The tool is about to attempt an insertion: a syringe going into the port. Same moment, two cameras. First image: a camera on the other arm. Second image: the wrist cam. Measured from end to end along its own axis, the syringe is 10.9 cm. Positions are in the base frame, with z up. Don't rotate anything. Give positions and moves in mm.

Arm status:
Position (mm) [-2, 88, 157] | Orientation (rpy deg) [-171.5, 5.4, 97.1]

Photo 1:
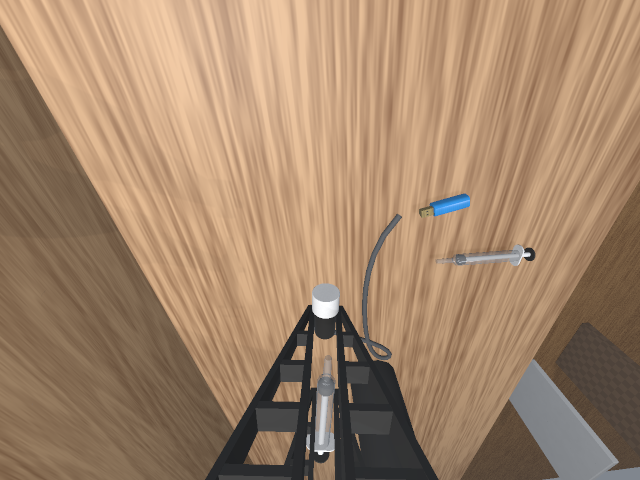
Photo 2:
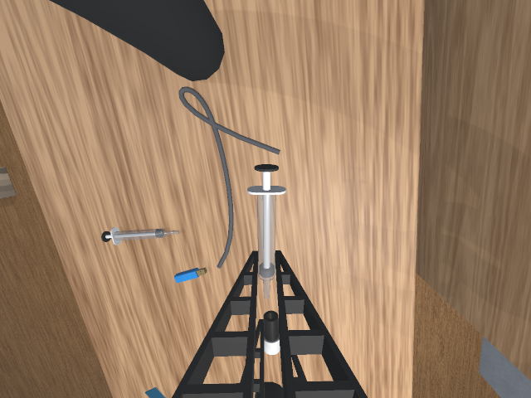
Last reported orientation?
[-171.5, 5.4, 97.1]
